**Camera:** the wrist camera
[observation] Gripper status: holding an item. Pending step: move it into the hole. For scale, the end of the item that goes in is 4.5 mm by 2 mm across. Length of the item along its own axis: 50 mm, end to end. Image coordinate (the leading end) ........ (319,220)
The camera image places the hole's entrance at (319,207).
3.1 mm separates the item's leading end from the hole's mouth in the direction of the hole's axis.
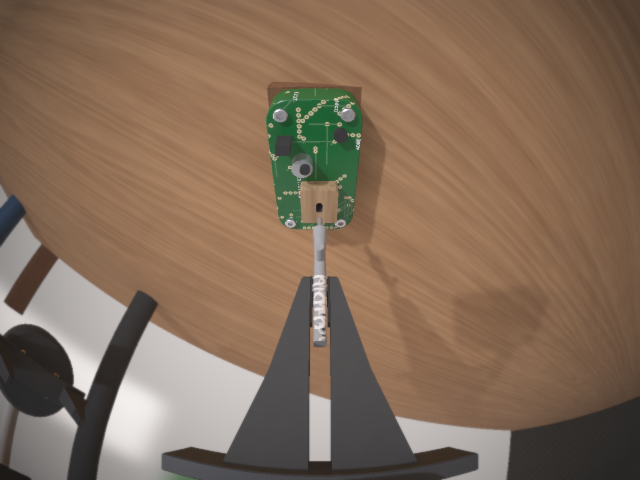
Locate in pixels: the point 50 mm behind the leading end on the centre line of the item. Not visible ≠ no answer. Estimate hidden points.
(319,343)

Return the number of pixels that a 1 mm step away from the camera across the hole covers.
1.8

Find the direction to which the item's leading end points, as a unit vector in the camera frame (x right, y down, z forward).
[0.00, -0.83, 0.55]

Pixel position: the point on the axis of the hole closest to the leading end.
(319,213)

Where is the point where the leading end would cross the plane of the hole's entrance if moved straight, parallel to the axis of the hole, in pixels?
(319,215)

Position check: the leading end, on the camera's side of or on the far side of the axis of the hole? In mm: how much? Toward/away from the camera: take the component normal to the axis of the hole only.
far side, 4.2 mm

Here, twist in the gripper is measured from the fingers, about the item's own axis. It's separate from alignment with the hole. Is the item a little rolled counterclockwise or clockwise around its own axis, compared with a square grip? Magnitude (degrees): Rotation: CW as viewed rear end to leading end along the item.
Unclear from this view: probably between 4° clockwise and 25° counterclockwise. I'd look again from closer, or from another side.

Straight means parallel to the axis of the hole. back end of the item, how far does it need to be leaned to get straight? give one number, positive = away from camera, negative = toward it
-8°

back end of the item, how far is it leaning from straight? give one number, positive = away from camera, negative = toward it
+8°

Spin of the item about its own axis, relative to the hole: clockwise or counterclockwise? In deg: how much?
Can't tell exactly from this view: somewhere between 22° clockwise and 7° counterclockwise. A closer look or another angle would help.

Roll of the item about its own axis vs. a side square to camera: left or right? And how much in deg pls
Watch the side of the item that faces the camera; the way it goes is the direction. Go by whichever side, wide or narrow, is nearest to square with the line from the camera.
Hard to tell from this view: probably between 19° left and 10° right. A closer look or another angle would help.

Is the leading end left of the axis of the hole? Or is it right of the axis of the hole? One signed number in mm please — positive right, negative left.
0.3

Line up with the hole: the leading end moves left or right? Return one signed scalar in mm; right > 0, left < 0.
-0.3
